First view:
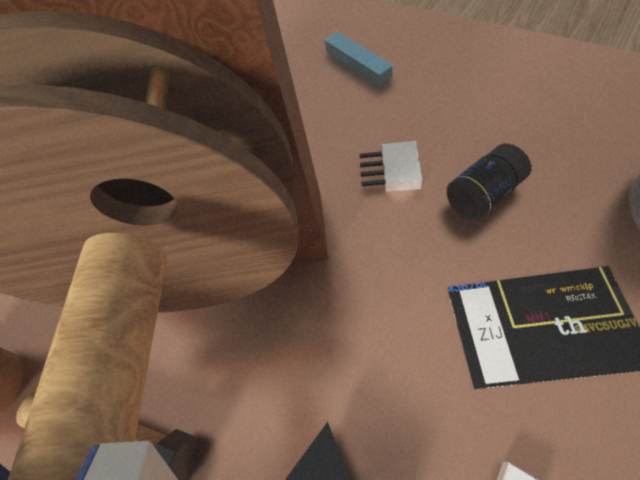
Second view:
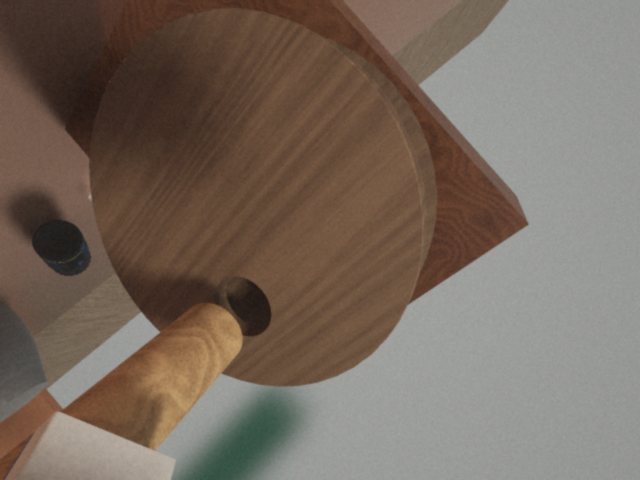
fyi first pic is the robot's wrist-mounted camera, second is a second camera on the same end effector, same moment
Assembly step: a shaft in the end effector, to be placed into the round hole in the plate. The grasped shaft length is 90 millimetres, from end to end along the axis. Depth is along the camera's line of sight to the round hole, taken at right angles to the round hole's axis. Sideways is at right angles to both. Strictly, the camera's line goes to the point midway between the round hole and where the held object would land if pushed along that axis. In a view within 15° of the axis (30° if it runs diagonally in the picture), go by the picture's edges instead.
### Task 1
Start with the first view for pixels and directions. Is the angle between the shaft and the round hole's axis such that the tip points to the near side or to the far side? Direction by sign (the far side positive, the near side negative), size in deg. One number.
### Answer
2
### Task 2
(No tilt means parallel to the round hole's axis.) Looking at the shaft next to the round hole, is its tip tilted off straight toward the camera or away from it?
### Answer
Its tip is tilted off away from the camera.
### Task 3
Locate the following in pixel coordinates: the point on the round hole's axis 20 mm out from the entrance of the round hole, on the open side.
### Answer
(125, 265)
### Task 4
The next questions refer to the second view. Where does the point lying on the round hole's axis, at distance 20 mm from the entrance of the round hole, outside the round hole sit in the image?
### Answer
(206, 336)
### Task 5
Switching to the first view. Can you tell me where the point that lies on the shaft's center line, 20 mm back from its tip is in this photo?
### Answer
(109, 325)
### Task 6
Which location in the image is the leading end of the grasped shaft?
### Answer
(126, 254)
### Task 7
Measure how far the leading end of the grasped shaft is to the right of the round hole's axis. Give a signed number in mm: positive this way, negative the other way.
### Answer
-0.1
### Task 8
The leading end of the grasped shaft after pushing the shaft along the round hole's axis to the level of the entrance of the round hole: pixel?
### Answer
(135, 203)
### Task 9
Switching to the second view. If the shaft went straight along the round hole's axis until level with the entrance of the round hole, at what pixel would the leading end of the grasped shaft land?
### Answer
(242, 308)
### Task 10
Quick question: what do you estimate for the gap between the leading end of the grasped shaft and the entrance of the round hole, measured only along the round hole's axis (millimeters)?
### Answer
16.8
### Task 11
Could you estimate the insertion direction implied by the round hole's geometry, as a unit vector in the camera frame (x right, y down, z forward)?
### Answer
[0.37, -0.29, 0.88]
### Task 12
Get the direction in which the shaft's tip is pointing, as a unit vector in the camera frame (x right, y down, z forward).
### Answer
[0.31, -0.32, 0.90]
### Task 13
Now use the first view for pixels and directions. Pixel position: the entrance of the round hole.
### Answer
(135, 204)
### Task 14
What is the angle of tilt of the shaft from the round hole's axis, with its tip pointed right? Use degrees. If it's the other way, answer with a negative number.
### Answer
3
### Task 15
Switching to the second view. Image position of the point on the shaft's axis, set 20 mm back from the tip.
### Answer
(171, 372)
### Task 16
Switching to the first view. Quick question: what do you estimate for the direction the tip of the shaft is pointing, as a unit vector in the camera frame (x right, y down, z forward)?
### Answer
[-0.06, -0.83, 0.55]
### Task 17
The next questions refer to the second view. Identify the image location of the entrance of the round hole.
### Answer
(242, 307)
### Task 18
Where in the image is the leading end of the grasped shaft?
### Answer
(213, 332)
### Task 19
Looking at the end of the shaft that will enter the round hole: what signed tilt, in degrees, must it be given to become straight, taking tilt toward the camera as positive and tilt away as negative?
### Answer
2°
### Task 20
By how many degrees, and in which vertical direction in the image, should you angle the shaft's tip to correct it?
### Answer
3° down
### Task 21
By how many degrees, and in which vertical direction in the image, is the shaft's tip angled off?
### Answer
3° up
